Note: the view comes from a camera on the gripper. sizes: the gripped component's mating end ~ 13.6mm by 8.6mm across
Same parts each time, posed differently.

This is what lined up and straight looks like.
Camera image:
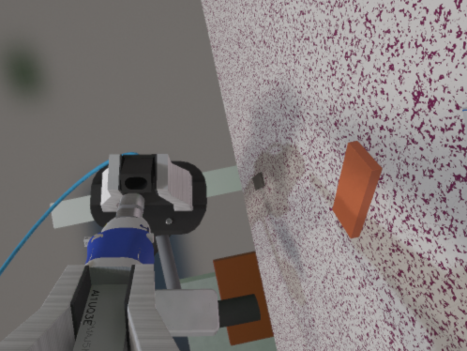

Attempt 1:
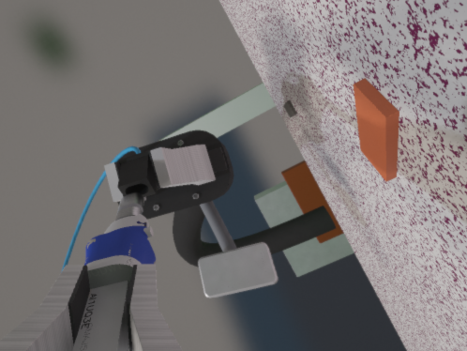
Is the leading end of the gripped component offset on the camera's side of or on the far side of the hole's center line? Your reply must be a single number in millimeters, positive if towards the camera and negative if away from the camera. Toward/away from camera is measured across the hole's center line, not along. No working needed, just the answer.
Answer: -0.5

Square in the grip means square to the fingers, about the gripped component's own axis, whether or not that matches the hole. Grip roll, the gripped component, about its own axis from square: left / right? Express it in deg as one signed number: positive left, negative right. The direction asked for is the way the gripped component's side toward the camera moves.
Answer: 17

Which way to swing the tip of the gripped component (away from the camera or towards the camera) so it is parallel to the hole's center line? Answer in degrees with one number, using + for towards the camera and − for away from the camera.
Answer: 12
